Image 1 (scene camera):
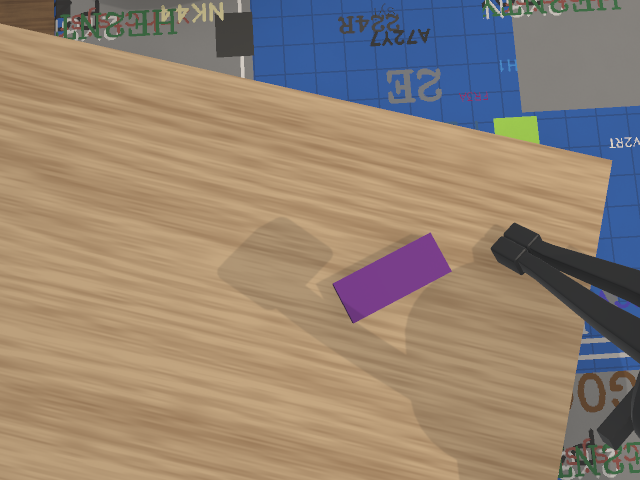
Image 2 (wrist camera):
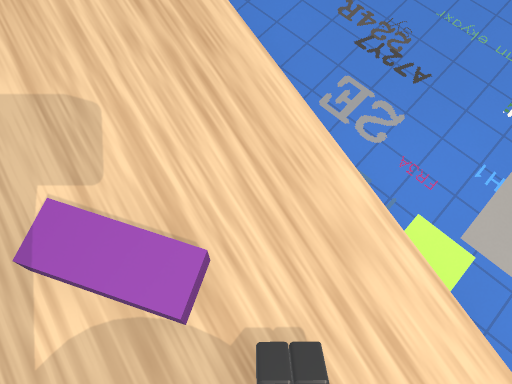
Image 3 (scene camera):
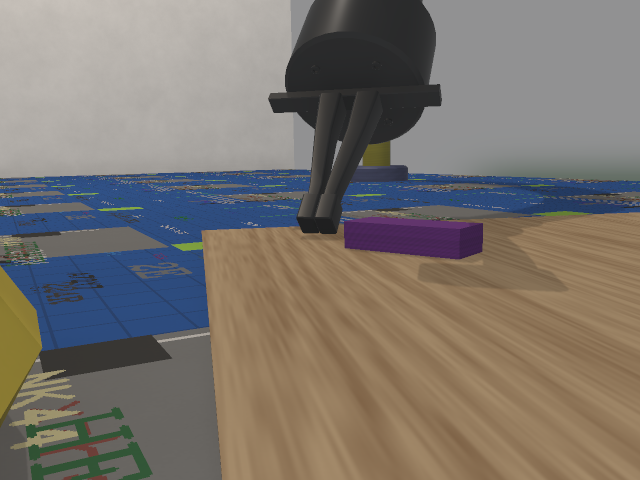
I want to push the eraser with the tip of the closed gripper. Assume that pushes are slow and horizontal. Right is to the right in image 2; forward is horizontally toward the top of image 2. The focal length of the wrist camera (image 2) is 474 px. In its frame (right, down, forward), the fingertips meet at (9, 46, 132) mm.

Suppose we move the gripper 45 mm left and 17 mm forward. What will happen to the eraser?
It slides, and turns clockwise by about 20° (seen from above).

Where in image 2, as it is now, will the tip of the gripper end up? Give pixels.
(133, 298)

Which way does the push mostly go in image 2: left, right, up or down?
left

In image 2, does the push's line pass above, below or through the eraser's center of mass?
Below it

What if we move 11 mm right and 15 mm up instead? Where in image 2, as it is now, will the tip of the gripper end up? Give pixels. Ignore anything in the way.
(337, 354)

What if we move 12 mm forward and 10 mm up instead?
(289, 308)
